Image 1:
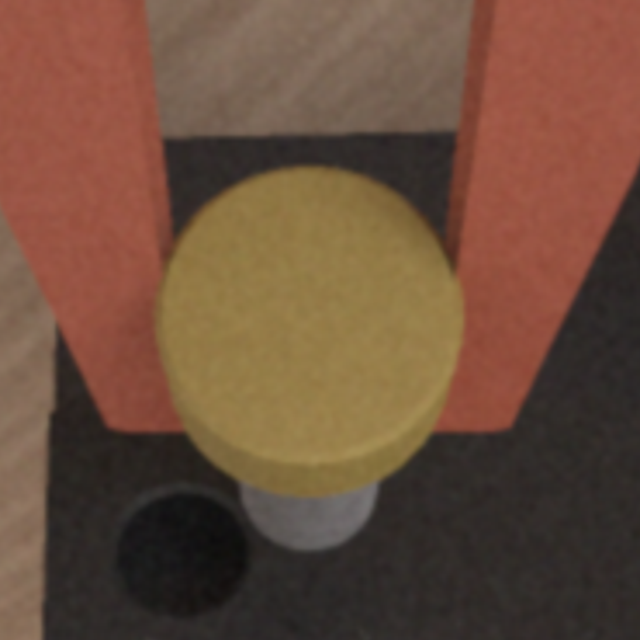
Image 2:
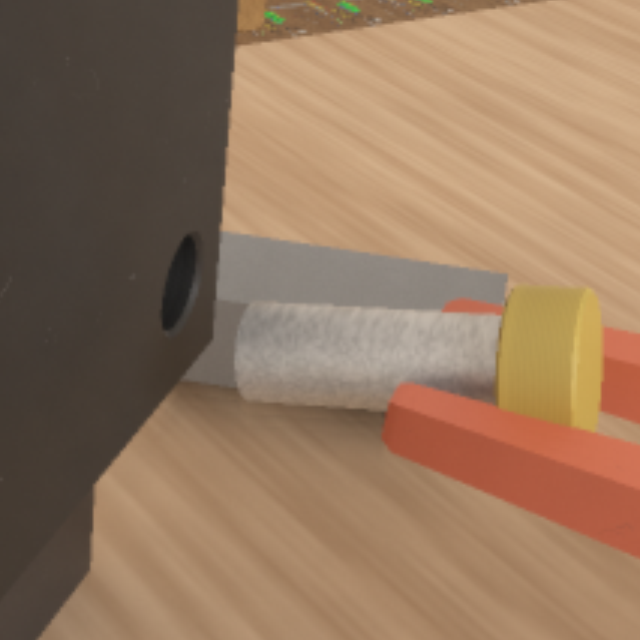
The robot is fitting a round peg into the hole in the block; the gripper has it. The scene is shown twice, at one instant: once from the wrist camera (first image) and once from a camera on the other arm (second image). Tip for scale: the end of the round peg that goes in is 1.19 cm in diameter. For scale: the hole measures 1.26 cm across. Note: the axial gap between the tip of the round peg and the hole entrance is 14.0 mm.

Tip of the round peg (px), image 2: (252, 350)

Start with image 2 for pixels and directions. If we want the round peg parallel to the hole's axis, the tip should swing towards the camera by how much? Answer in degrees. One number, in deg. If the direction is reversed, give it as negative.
+5

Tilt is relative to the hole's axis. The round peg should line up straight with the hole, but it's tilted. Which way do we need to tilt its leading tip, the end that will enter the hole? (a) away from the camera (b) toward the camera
b

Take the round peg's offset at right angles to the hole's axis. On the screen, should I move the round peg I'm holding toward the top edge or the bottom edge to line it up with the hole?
top
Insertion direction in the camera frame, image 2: [-0.96, -0.19, 0.21]
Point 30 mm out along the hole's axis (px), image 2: (405, 335)
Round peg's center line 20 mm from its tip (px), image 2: (412, 360)
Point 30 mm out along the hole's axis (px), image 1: (152, 399)
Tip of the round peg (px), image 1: (308, 483)
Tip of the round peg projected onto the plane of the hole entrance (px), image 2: (145, 325)
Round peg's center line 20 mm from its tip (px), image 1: (308, 414)
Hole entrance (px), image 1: (182, 549)
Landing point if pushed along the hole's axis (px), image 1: (308, 546)
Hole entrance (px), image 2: (182, 284)

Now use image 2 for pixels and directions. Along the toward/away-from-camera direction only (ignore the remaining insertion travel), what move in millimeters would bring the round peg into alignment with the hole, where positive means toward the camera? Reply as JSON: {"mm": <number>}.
{"mm": -10.5}

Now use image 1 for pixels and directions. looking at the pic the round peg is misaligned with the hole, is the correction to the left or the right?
to the left

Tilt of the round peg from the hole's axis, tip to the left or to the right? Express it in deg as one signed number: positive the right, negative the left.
+1
